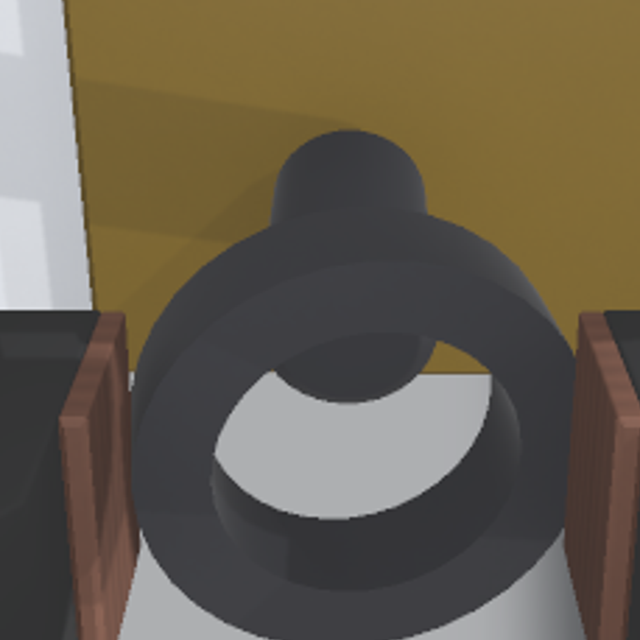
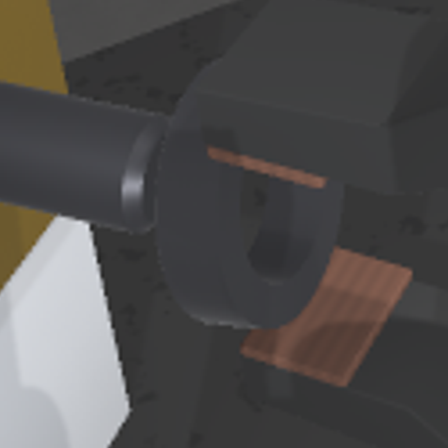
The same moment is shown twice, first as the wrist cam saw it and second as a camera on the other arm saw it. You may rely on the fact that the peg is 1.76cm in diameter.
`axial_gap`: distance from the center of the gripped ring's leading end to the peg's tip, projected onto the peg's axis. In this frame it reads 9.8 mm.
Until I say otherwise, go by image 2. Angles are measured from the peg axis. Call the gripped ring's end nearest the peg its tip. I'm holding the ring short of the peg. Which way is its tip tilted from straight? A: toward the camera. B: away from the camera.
B
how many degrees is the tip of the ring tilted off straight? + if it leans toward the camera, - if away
-7°
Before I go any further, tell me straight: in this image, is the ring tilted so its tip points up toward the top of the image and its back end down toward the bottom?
No
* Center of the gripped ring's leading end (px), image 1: (349, 401)
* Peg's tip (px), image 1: (347, 338)
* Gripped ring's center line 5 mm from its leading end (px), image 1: (359, 434)
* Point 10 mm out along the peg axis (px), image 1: (345, 398)
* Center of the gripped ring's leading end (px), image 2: (225, 187)
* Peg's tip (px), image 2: (163, 176)
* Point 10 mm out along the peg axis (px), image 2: (225, 190)
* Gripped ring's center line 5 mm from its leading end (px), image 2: (255, 189)
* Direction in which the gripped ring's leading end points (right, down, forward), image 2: [-0.93, -0.02, 0.36]
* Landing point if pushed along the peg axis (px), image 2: (164, 173)
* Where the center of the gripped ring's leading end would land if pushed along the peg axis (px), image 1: (350, 341)
